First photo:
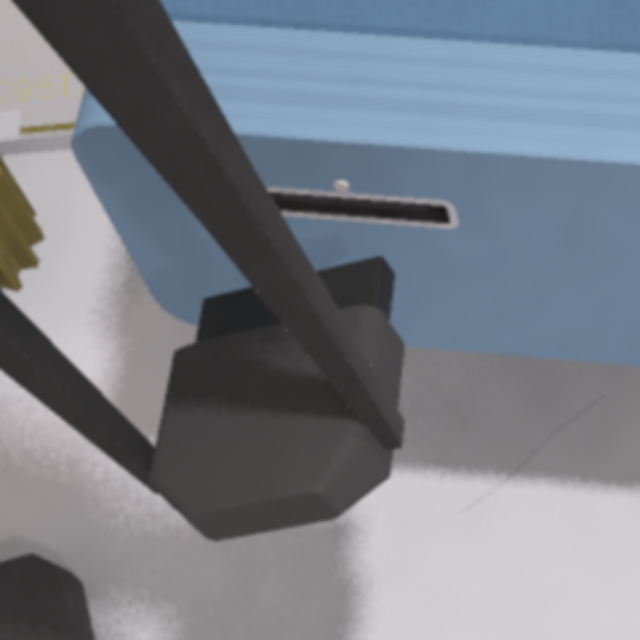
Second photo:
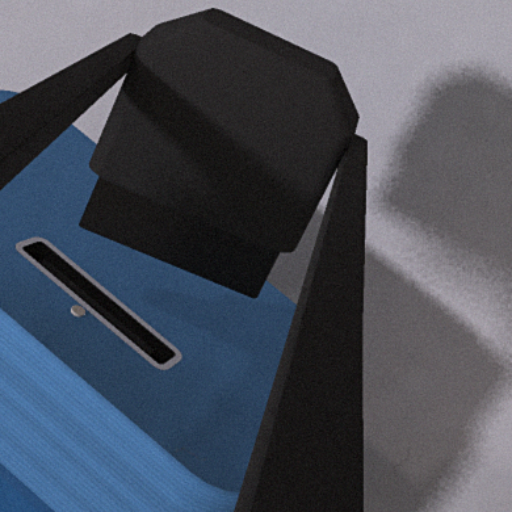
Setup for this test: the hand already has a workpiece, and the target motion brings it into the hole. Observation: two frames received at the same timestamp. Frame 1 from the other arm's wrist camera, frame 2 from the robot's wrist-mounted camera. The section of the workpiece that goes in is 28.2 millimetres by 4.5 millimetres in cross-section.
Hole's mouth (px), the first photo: (348, 206)
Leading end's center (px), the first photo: (298, 286)
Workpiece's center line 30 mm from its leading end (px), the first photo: (270, 465)
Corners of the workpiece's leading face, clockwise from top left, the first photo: (200, 297), (382, 253), (397, 275), (218, 317)
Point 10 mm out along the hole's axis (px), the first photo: (337, 269)
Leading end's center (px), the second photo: (172, 256)
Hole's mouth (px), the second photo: (98, 301)
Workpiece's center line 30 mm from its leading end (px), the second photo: (250, 90)
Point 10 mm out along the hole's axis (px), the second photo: (133, 249)
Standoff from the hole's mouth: 12 mm
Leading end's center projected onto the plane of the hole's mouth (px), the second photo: (129, 320)
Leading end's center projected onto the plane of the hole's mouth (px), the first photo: (313, 209)
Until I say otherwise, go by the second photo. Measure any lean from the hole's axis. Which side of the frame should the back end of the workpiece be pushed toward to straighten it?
Right
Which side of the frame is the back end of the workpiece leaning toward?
Left
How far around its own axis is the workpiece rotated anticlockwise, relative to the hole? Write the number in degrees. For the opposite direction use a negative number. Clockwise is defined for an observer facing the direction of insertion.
19
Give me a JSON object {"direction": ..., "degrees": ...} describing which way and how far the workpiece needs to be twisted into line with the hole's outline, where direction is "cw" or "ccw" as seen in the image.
{"direction": "cw", "degrees": 19}
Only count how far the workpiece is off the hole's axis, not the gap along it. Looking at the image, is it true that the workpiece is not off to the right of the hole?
No
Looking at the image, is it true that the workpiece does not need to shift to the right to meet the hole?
Yes
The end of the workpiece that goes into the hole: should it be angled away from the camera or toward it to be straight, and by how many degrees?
Toward the camera, 8°
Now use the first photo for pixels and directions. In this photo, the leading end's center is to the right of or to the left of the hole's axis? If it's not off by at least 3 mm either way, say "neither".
Left
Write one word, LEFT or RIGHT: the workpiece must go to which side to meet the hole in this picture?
RIGHT
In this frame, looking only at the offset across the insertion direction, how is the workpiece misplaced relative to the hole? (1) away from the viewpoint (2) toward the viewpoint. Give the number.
1
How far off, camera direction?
3 mm too far from the camera.
